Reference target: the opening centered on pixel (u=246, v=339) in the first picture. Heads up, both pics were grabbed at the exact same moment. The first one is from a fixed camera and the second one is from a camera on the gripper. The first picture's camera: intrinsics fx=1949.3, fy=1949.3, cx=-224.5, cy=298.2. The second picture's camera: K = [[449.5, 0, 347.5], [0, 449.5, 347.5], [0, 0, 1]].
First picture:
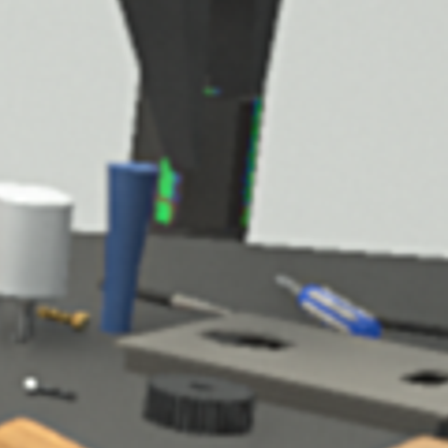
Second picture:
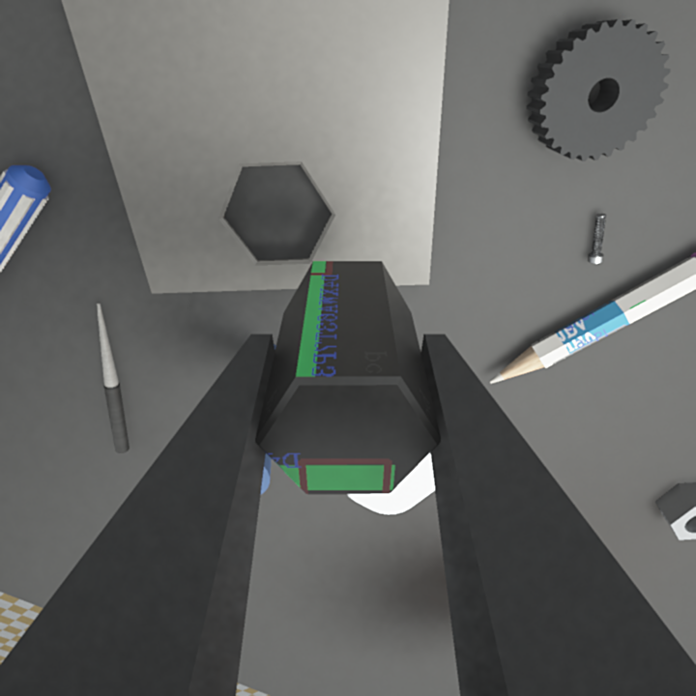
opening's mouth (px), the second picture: [276, 216]
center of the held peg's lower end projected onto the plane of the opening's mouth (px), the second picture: [347, 250]
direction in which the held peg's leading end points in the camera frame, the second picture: [0.00, -0.56, 0.83]
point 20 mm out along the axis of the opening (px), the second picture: [267, 240]
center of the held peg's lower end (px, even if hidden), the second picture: [347, 310]
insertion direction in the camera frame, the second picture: [0.00, -0.55, 0.83]
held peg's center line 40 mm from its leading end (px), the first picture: [213, 105]

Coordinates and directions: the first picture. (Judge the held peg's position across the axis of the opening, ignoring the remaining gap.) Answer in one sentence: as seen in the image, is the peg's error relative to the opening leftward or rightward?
Its error is leftward.

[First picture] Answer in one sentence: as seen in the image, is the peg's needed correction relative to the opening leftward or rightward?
Its needed correction is rightward.
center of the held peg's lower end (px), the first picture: [200, 224]
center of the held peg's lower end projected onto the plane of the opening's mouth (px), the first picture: [186, 339]

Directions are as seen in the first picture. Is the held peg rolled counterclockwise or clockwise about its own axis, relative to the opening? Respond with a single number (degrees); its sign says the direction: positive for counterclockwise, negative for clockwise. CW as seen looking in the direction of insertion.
-2

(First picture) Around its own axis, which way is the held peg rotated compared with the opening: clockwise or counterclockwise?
clockwise
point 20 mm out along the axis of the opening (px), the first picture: [253, 281]
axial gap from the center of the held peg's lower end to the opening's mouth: 39 mm
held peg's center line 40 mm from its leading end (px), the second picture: [348, 426]
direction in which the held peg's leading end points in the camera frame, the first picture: [-0.07, 0.98, 0.18]

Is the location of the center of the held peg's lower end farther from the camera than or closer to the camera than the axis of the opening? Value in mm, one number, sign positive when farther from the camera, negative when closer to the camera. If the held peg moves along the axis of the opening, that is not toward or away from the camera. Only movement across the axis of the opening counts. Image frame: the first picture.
-14
